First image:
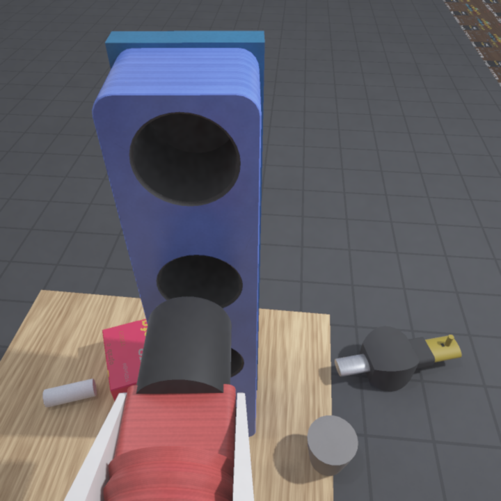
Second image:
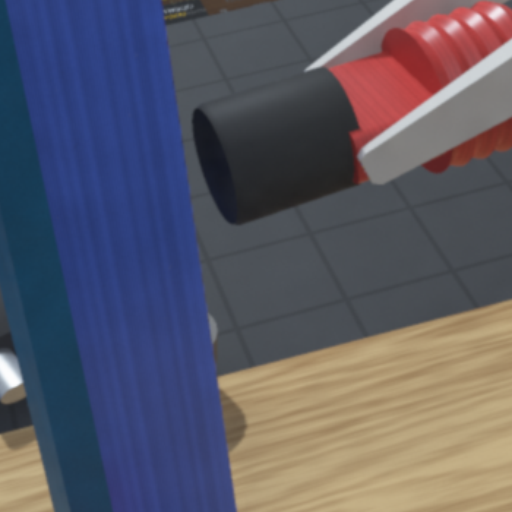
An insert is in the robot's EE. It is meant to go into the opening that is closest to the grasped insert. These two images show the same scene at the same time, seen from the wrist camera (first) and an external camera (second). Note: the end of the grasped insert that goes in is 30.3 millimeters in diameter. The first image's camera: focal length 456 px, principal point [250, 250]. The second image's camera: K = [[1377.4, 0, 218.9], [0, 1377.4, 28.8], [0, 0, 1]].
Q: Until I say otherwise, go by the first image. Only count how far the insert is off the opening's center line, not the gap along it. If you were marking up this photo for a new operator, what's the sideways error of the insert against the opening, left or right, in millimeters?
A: Left, 2 mm
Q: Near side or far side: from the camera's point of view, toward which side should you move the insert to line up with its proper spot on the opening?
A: Near side
